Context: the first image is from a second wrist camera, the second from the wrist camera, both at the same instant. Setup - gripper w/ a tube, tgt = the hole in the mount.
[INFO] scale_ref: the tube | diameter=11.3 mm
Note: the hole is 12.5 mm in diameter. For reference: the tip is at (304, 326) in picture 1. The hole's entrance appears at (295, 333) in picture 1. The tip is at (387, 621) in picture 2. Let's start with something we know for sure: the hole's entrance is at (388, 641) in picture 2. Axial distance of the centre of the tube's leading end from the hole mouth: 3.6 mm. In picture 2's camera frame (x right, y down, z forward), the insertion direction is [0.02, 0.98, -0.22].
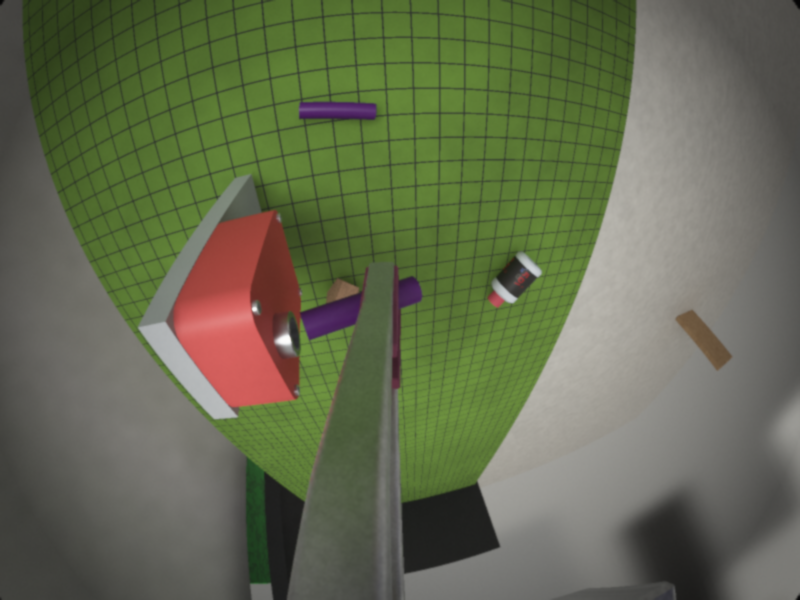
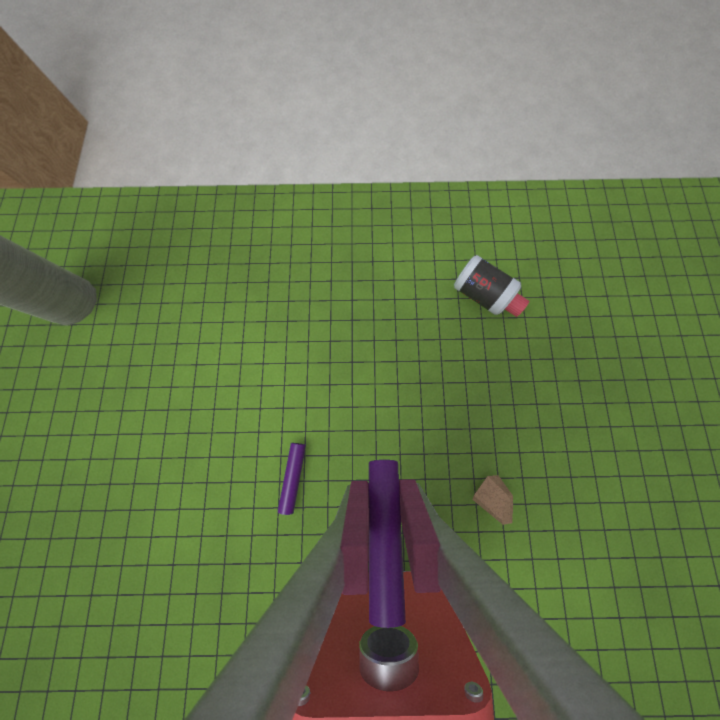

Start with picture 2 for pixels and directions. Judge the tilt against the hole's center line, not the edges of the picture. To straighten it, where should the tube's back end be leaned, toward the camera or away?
It should be leaned toward the camera.
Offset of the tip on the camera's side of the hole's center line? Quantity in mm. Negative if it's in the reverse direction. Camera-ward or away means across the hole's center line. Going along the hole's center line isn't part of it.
-2.9
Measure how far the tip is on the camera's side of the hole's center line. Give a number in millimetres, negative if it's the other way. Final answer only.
-2.9
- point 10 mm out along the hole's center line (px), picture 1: (320, 329)
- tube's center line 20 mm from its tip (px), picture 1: (353, 309)
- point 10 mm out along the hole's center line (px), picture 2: (387, 602)
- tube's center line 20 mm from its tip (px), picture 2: (385, 545)
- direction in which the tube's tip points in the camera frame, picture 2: [0.01, 0.90, -0.44]
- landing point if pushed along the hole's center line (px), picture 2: (387, 634)
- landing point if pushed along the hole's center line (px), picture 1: (295, 328)
